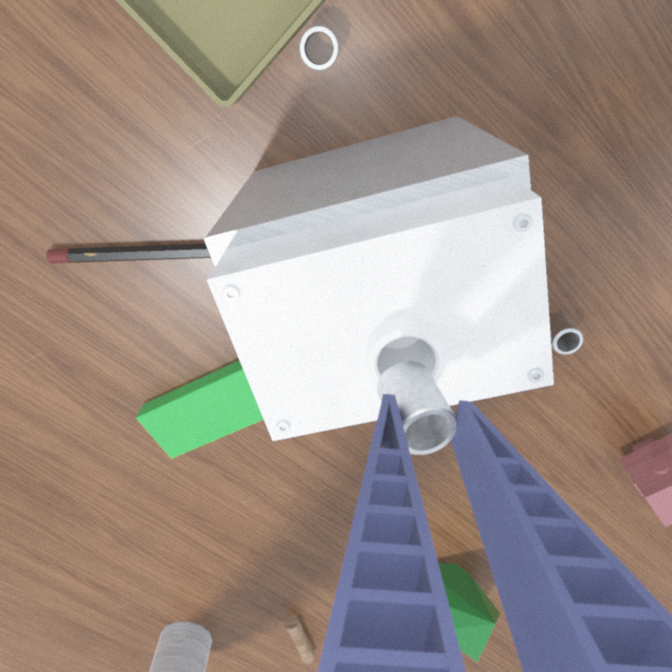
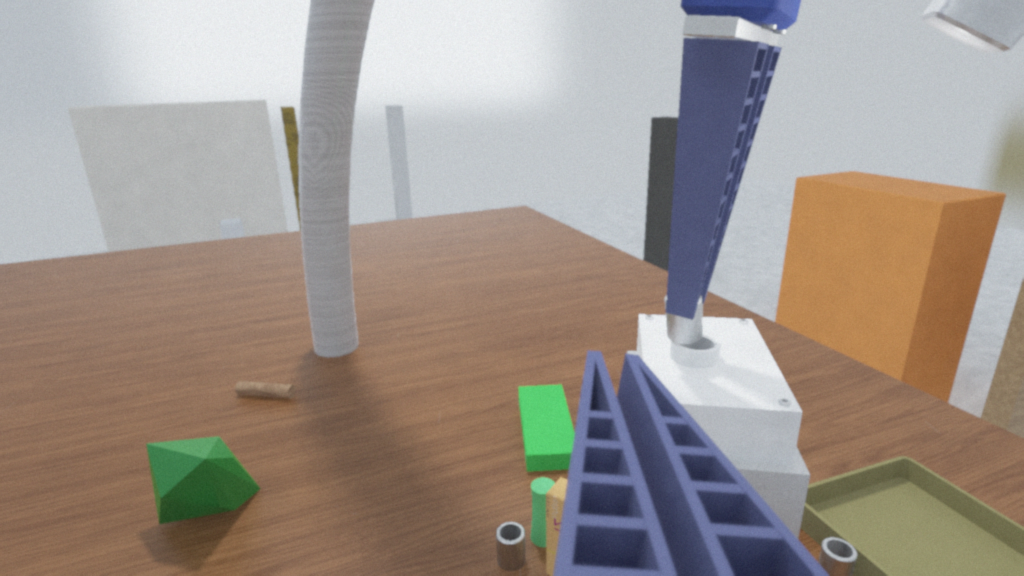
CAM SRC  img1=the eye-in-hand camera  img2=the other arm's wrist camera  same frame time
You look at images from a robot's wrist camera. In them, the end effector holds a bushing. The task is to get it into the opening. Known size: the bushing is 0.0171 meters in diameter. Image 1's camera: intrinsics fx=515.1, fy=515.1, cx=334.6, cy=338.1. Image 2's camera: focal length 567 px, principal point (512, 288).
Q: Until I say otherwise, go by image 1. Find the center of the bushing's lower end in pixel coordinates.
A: (404, 384)
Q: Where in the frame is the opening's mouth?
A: (406, 363)
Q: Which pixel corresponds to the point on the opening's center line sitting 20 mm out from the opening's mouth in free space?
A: (415, 403)
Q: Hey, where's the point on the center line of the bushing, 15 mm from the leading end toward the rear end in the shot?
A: (420, 418)
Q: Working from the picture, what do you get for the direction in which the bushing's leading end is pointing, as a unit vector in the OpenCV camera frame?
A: [-0.19, -0.54, 0.82]
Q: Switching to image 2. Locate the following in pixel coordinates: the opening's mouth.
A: (695, 341)
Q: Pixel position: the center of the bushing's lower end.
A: (684, 334)
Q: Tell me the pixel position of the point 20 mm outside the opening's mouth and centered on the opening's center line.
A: (699, 303)
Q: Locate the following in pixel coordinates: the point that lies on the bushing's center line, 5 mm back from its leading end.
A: (684, 325)
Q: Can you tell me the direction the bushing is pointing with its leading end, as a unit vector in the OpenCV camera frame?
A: [0.18, 0.86, 0.48]
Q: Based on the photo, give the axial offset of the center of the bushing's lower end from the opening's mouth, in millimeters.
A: 2.7
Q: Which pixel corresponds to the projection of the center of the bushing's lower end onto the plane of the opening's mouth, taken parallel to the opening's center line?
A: (684, 338)
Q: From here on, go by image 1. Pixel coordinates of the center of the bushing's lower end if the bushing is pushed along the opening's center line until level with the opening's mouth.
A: (403, 379)
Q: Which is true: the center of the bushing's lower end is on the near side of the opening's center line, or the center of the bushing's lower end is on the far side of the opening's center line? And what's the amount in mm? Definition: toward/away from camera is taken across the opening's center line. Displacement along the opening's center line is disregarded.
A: 5.3 mm to the far side
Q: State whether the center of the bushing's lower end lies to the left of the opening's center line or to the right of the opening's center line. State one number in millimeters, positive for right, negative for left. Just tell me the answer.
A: -1.9
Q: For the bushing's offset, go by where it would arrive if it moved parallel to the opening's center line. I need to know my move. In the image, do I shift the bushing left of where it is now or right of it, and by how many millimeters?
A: Right of it, 1.9 mm
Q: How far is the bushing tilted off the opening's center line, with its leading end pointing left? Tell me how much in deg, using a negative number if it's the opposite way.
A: 10
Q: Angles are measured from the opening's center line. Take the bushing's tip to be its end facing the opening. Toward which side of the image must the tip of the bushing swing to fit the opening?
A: Right
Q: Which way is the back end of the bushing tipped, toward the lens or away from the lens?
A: Away from the lens
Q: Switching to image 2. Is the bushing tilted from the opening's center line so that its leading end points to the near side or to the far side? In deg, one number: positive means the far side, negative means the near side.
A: 11
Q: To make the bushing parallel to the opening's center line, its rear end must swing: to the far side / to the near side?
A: Far side
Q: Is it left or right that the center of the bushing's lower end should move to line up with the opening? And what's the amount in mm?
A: 5.5 mm right
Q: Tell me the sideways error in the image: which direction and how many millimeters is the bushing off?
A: Left, 5.5 mm
